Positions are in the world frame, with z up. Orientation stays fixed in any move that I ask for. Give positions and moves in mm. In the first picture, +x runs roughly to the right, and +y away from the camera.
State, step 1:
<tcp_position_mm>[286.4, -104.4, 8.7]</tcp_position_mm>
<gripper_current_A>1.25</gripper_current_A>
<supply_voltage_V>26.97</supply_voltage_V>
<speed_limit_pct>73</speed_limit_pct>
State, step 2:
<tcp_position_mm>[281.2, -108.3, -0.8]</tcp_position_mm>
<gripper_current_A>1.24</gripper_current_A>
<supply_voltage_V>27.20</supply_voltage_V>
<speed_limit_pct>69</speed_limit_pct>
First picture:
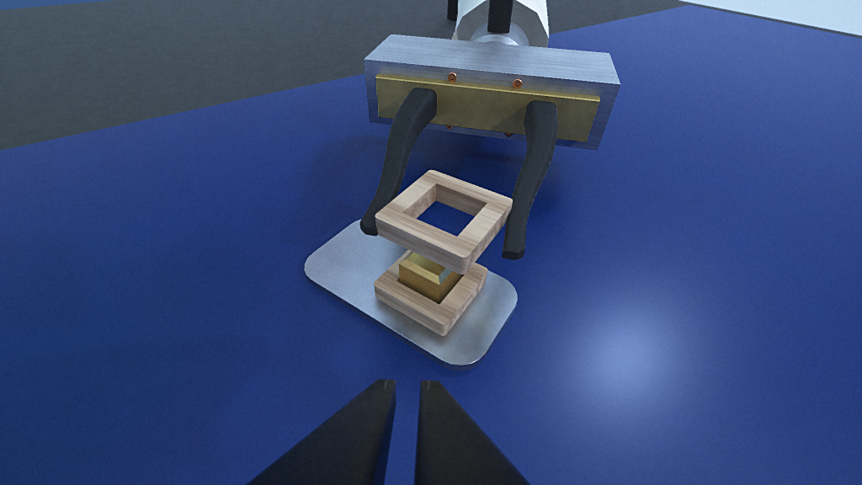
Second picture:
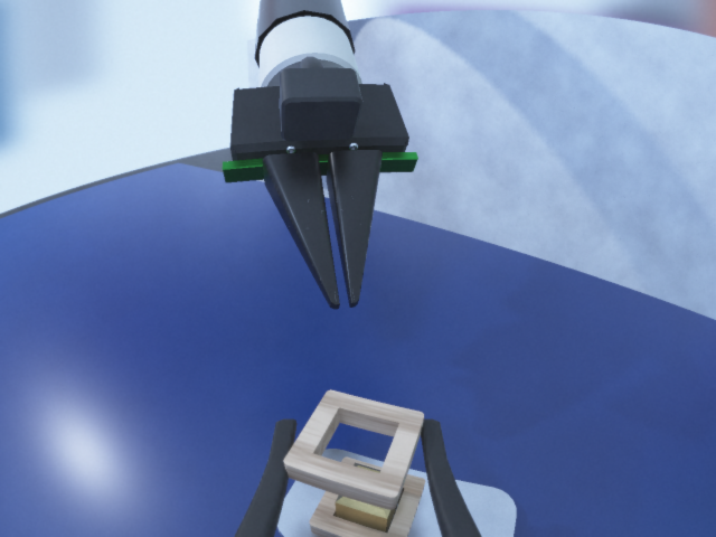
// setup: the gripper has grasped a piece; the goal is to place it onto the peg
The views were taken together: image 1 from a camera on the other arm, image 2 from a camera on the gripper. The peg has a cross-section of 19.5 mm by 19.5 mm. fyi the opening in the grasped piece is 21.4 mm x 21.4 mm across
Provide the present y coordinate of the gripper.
-108.3

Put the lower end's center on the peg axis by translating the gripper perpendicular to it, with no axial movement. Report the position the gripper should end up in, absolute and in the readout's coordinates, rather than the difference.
[277.8, -104.7, -0.8]
